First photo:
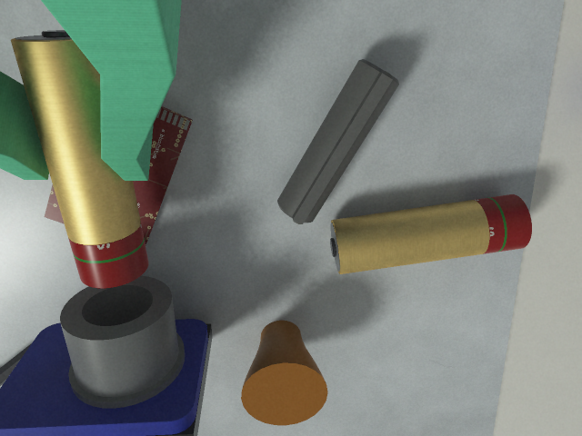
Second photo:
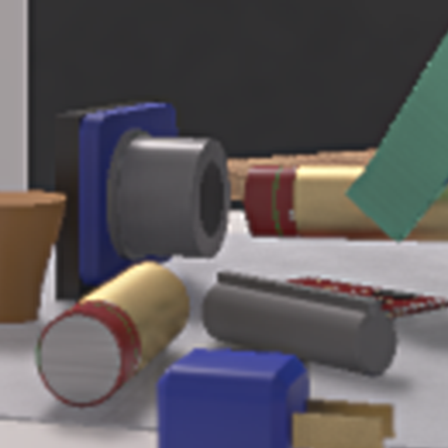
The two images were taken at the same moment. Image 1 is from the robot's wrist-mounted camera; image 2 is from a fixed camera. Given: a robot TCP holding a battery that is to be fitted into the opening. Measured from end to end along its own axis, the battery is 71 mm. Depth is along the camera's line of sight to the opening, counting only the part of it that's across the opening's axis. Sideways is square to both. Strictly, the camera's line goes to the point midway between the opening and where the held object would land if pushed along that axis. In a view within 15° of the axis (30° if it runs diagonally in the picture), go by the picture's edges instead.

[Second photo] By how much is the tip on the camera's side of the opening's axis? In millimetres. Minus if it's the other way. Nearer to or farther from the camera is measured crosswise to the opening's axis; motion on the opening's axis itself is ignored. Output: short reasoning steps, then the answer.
The second photo: tip at (253,201), opening at (211,198)
The first photo: tip at (115,269), opening at (118,304)
Let g be the gap along the axis, d the offset away from the second photo's camera, and s the offset downward in the second photo
s ≈ 0.2 mm
In the second photo it looks 12.6 mm out along the axis: 0.94 g + 0.34 d = 12.6
In the first photo it looks 1.2 mm across the axis (right is positive): -0.87 d + 0.5 s = 1.2
Solving: g = 13.9 mm, d = -1.3 mm
=> 1.3

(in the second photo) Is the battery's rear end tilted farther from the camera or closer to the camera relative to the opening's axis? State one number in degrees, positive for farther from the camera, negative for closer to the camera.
1

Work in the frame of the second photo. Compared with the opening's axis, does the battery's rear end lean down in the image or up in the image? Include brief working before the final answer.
Tip at (253,201)
50 mm back along its center line: (417,204)
If it were straight, that would be at (416,210)
The difference has a component of 6.2 px up in the image
At about 3.57 px/mm, that's 6.2 / 3.57 = 1.7 mm
Its rear end leans asin(1.7 / 50) = 2° that way, so its tip points down in the image
=> Up

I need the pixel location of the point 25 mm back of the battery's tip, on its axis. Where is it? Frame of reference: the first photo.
(98,200)

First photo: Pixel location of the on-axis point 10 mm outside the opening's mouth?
(113,279)

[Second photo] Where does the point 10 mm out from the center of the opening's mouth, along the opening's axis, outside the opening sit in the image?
(242,200)

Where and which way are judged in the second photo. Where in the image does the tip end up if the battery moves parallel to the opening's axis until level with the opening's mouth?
(210,199)

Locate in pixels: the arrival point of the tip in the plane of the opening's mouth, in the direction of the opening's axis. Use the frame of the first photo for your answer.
(122,304)

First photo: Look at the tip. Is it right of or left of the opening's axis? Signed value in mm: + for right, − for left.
1.2

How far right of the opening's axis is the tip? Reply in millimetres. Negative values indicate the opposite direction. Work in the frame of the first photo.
1.2

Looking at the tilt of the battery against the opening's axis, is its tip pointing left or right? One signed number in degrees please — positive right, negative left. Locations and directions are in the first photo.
2

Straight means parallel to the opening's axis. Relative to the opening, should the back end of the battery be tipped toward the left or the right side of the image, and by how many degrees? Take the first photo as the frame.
Toward the right side, 2 degrees
